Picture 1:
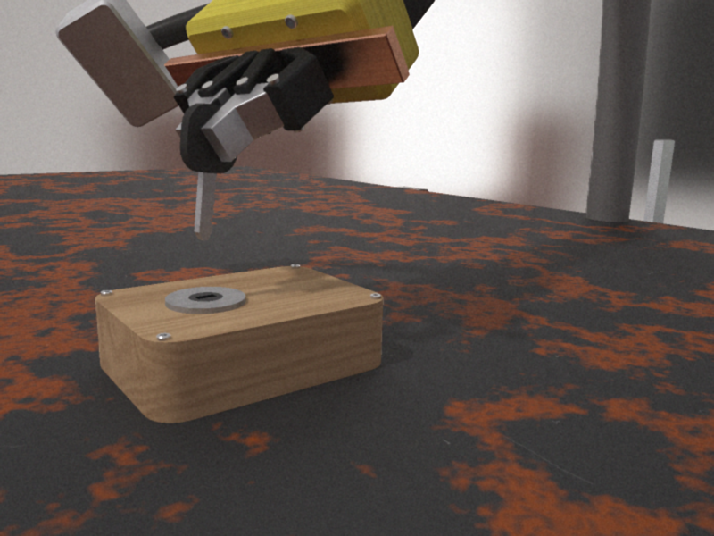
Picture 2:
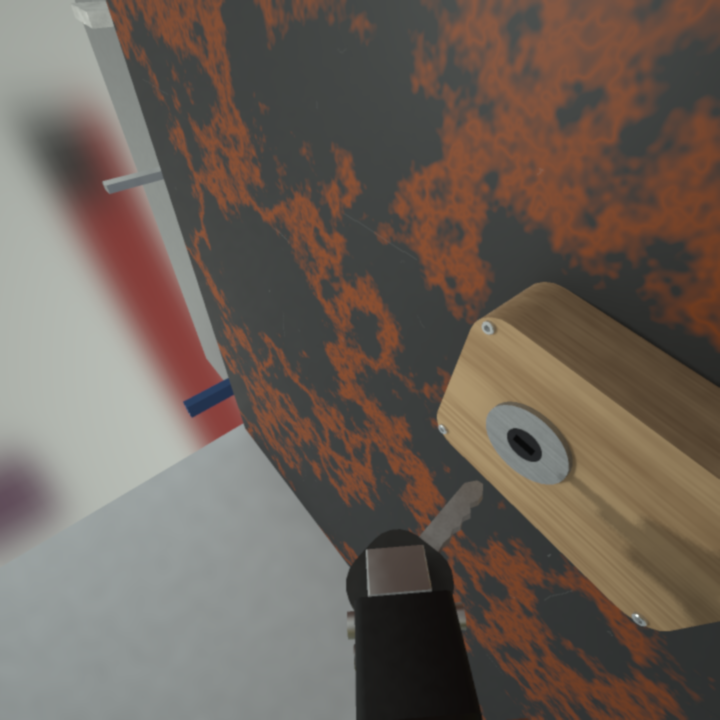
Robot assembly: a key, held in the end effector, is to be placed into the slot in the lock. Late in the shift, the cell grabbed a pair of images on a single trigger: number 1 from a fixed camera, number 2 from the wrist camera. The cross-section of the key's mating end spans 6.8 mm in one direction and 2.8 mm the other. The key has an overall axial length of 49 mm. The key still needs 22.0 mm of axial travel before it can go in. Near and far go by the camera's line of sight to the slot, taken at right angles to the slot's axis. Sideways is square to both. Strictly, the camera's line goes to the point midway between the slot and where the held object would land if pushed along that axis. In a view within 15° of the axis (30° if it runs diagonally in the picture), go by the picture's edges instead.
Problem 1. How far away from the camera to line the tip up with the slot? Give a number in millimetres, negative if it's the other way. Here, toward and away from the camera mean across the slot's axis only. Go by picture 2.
0.2
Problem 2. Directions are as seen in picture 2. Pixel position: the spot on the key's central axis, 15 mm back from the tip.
[450, 521]
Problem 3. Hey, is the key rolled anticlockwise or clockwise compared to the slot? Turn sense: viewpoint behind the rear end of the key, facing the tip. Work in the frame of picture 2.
anticlockwise
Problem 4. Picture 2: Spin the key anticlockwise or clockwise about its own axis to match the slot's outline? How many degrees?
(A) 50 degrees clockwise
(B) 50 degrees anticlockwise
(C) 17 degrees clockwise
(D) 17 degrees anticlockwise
C
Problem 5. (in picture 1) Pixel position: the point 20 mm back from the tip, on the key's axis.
[207, 186]
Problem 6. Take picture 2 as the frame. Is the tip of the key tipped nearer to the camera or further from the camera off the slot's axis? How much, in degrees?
0 degrees
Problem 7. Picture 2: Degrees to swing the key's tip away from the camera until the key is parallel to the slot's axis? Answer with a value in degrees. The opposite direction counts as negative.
0
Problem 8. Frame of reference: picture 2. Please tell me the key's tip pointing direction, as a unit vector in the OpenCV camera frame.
[0.69, -0.53, 0.49]
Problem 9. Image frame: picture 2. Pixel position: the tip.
[479, 484]
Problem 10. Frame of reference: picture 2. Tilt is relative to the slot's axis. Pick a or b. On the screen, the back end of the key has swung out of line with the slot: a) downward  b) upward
a
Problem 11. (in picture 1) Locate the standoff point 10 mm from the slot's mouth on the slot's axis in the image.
[205, 271]
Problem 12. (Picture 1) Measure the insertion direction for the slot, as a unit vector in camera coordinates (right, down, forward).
[-0.02, 0.97, 0.23]
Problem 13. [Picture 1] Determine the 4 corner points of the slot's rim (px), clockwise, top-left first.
[194, 297], [213, 294], [217, 296], [198, 299]
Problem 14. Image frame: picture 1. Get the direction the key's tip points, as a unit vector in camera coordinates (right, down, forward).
[-0.12, 0.98, 0.17]
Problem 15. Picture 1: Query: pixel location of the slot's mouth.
[205, 296]
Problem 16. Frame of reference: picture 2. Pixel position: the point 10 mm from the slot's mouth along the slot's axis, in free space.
[504, 462]
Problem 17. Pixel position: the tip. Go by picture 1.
[203, 239]
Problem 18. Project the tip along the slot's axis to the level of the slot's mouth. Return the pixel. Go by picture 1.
[205, 296]
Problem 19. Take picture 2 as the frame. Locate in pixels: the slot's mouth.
[523, 445]
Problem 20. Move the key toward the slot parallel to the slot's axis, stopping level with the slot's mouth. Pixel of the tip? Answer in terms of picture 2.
[523, 444]
